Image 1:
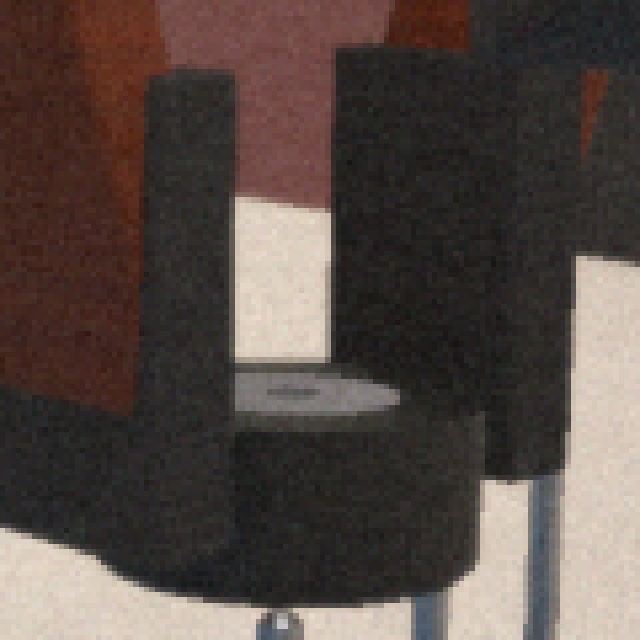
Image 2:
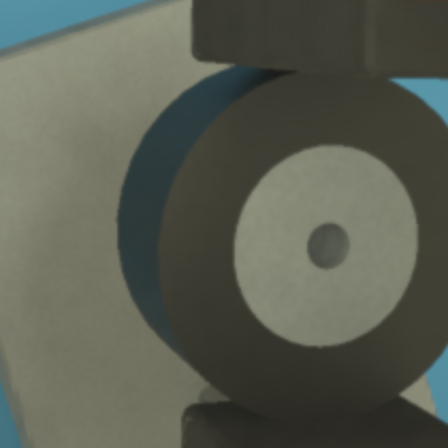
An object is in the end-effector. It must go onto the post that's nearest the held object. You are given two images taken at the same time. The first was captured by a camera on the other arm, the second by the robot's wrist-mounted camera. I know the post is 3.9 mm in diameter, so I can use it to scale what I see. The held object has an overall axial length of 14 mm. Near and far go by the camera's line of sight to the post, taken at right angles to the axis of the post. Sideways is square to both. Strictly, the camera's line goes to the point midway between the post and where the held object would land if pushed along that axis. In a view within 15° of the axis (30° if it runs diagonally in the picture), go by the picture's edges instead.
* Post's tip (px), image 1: (280, 611)
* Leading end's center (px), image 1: (285, 558)
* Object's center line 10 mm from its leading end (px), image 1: (289, 440)
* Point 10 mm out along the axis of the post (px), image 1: (282, 497)
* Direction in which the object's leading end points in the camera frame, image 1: [-0.04, 0.98, 0.20]
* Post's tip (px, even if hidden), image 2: (268, 228)
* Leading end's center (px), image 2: (267, 218)
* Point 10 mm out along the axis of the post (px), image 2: (308, 244)
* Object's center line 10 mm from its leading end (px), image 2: (309, 237)
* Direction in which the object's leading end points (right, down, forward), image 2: [-0.31, -0.04, 0.95]
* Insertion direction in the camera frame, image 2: [-0.31, -0.02, 0.95]
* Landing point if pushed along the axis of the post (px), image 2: (246, 210)
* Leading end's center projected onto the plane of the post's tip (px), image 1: (284, 622)
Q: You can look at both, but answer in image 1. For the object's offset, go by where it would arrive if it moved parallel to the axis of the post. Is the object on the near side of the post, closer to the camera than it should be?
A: Yes
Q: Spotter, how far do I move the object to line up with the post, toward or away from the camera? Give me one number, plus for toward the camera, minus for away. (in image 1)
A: -3.1 mm
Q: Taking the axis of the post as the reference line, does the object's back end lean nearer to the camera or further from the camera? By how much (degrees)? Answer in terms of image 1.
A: Further, 1 degree
